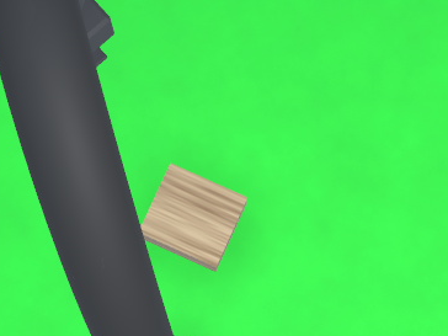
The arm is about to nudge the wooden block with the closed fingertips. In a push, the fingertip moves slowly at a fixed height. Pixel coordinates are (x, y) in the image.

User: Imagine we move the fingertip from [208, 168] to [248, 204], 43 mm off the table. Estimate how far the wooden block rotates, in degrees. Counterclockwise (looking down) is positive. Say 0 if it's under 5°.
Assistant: -10
